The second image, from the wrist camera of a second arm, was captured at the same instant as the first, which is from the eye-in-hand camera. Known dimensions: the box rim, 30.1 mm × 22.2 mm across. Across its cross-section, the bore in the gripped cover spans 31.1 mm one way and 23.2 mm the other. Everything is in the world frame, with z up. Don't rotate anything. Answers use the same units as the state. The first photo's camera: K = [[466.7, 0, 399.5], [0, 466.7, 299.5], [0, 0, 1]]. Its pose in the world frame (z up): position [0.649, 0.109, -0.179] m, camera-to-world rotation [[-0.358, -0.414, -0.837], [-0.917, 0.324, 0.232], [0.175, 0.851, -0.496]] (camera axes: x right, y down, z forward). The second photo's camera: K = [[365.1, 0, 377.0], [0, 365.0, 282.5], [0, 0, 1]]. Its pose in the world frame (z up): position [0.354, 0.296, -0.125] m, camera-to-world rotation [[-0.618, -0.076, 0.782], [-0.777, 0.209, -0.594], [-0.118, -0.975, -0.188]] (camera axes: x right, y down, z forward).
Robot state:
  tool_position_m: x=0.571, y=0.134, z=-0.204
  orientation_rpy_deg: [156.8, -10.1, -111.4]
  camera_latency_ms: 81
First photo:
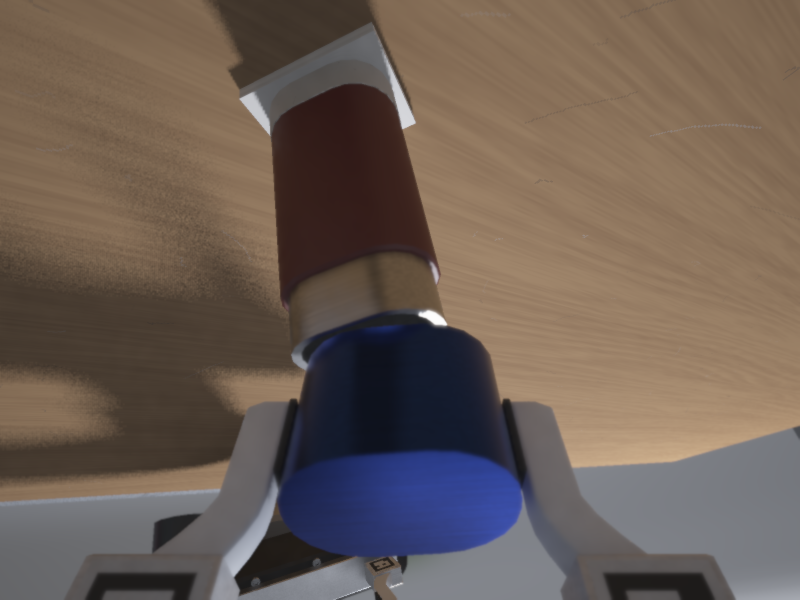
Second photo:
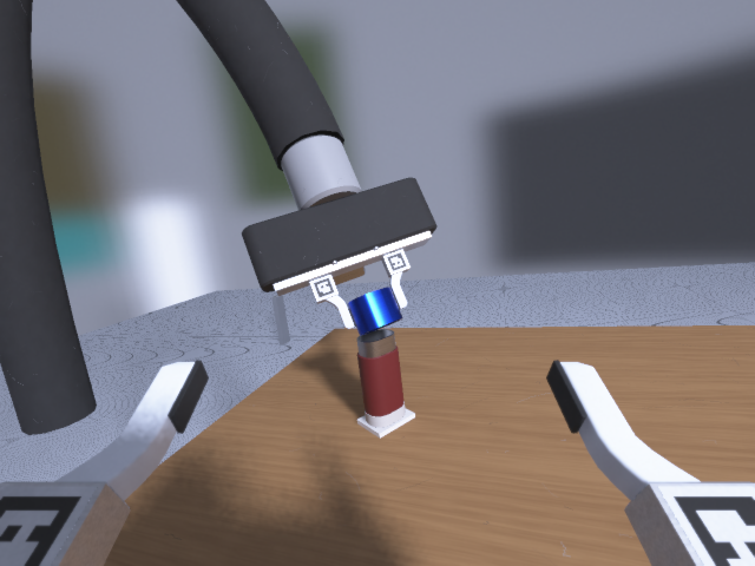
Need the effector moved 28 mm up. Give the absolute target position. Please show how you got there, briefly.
Now at x=0.571, y=0.134, z=-0.204
Move by x=0.000, y=0.000, z=0.028
x: 0.571 + 0.000 = 0.571
y: 0.134 + 0.000 = 0.134
z: -0.204 + 0.028 = -0.176
So: x=0.571, y=0.134, z=-0.176
